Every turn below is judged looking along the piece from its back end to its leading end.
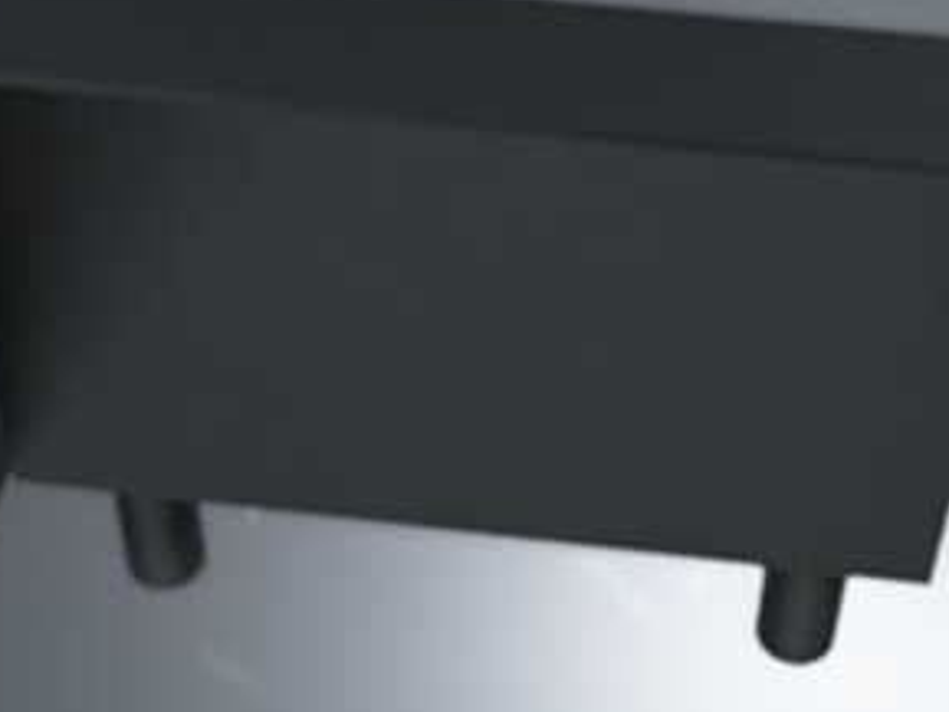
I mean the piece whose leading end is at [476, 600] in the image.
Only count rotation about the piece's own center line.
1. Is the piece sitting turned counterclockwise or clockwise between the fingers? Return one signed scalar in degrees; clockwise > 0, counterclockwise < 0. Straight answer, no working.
8

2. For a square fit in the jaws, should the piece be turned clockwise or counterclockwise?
counterclockwise
